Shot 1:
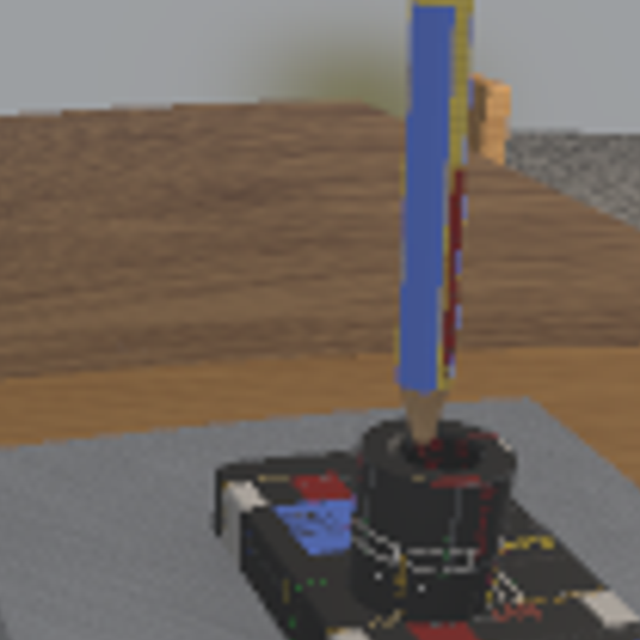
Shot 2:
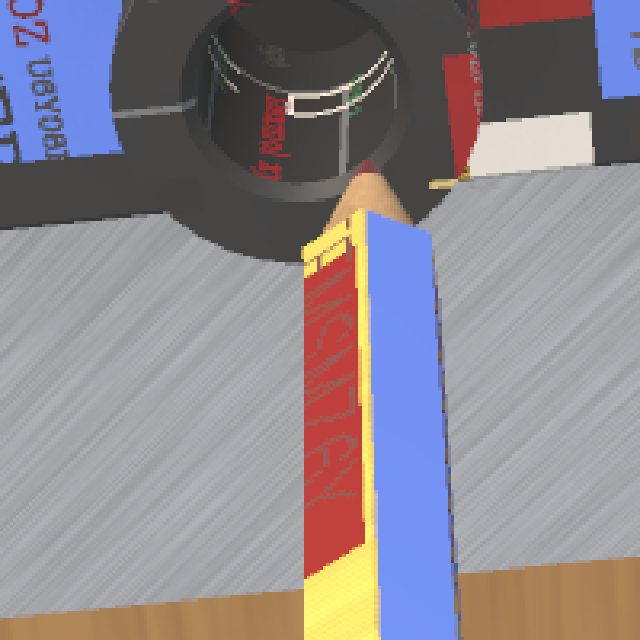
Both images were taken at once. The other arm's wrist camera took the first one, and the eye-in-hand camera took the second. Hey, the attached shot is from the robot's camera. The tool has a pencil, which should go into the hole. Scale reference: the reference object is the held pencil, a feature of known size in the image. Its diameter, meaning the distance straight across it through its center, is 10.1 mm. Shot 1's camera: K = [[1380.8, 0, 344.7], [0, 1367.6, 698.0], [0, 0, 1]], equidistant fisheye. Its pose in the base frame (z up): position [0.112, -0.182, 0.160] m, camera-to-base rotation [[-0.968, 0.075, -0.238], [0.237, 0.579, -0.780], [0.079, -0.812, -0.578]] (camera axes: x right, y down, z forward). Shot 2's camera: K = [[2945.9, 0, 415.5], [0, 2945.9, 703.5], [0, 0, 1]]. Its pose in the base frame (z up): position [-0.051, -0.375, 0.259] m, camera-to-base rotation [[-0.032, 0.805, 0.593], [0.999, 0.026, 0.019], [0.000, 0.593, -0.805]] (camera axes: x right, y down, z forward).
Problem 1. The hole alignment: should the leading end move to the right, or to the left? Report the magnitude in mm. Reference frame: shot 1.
3 mm right
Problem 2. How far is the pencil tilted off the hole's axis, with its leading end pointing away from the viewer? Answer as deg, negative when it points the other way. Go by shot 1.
3
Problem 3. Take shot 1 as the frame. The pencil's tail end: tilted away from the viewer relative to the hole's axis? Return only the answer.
No
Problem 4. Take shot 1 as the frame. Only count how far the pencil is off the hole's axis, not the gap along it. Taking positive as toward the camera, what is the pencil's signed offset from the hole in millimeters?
+6 mm
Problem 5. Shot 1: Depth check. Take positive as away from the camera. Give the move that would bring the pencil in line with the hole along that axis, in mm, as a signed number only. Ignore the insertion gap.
+6
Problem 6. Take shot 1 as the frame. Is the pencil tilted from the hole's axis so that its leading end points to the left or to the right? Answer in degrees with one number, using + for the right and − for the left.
3
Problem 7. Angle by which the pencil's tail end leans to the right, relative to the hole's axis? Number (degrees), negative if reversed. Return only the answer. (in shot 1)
-3
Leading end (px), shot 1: [421, 457]
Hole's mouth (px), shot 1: [438, 449]
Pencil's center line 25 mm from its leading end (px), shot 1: [428, 317]
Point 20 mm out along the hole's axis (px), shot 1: [451, 339]
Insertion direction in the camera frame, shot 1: [-0.08, 0.81, 0.58]
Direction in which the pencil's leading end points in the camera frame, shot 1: [-0.02, 0.78, 0.62]
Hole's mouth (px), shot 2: [296, 97]
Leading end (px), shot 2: [367, 165]
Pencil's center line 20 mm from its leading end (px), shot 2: [373, 318]
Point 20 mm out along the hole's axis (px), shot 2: [286, 226]
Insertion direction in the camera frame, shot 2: [0.00, -0.59, 0.80]
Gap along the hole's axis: 1 mm
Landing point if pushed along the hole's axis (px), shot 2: [368, 158]
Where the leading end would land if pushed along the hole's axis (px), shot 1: [420, 463]
